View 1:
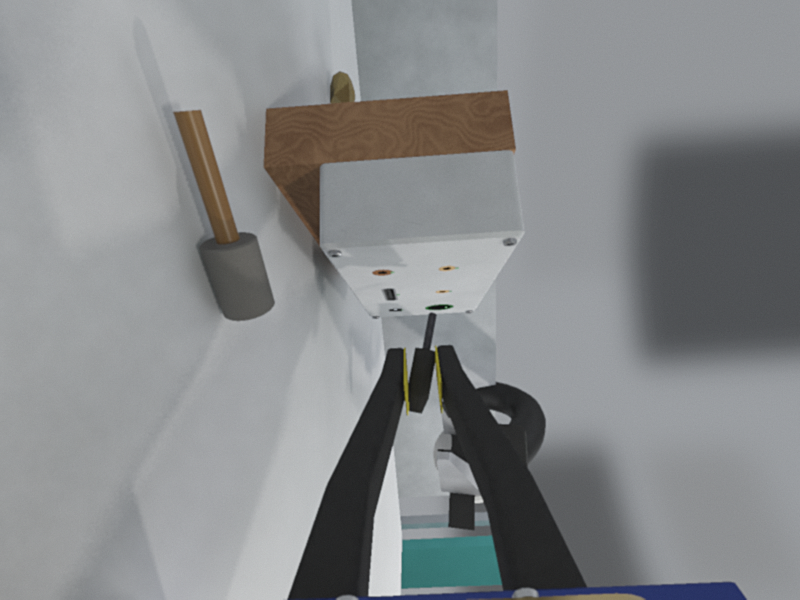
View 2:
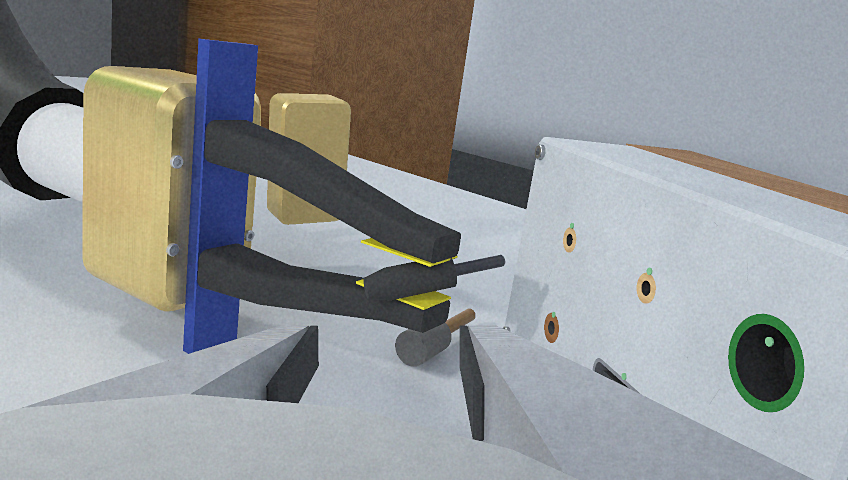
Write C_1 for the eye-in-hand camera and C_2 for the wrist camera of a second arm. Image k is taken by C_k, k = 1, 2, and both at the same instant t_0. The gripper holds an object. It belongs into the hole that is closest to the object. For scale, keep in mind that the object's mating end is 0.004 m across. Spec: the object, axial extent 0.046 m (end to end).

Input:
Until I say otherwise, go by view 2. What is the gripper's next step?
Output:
Swing the object's rear end 14° up in the image and 5° toward the camera, pivoting on its leading end. Shift the object 8 mm up in the image and 3 mm toward the camera. Then push it straight in.
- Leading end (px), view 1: (433, 313)
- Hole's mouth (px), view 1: (446, 268)
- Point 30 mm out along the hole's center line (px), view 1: (451, 328)
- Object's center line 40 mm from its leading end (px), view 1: (417, 398)
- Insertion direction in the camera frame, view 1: [-0.05, -0.97, 0.24]
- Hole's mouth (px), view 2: (569, 239)
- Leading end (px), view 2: (503, 260)
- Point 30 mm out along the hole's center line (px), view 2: (486, 235)
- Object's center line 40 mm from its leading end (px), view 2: (385, 284)
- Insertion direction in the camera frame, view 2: [0.95, 0.05, 0.31]
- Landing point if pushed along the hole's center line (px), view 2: (563, 262)
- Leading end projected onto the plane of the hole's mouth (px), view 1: (429, 269)
